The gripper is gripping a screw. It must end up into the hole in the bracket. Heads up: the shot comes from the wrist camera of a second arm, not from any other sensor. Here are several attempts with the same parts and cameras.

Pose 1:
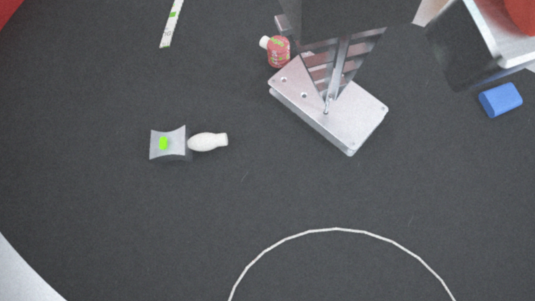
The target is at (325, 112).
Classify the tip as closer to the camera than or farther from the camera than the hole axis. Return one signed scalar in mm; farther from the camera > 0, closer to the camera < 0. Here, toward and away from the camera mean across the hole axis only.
0.0
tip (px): (325, 111)

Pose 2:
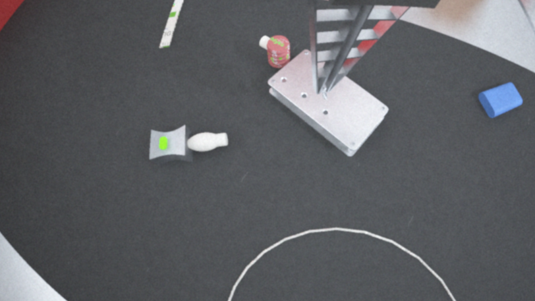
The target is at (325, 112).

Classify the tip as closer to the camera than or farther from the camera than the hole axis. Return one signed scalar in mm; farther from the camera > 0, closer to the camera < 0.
2.4
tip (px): (325, 97)

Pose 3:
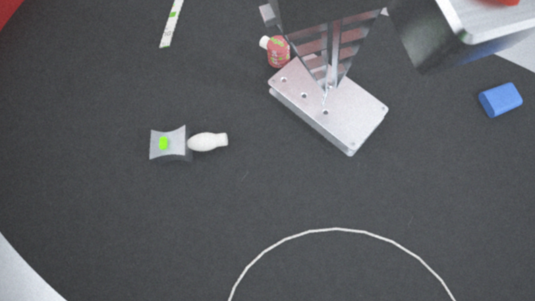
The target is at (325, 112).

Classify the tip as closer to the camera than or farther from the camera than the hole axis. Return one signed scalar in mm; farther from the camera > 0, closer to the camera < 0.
0.6
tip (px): (322, 104)

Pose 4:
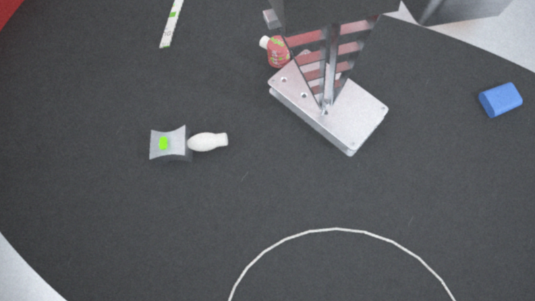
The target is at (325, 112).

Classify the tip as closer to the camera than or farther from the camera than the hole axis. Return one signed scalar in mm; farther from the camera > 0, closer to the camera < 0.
-3.6
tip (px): (321, 114)

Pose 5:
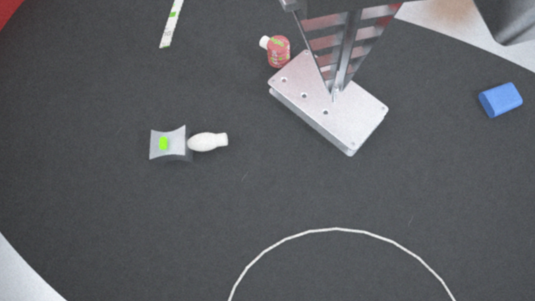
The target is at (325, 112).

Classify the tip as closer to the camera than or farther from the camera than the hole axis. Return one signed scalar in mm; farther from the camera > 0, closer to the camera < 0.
1.5
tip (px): (334, 101)

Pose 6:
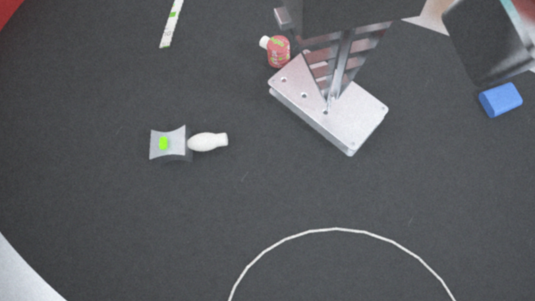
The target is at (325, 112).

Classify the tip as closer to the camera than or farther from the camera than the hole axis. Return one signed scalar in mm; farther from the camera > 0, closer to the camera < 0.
-3.1
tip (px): (328, 109)

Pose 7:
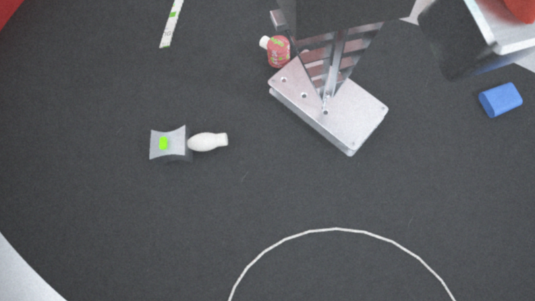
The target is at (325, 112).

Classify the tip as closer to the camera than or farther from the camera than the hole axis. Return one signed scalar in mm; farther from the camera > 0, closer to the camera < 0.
1.1
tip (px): (323, 108)

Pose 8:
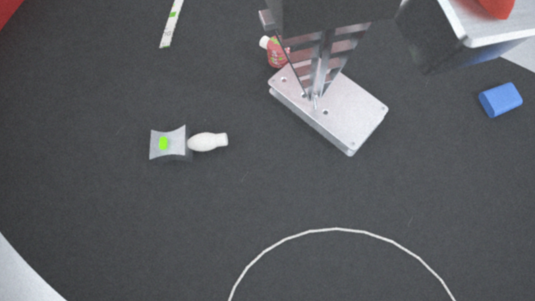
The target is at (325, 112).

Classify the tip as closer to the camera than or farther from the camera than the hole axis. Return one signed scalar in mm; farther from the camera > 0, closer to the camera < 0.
3.1
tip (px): (315, 107)
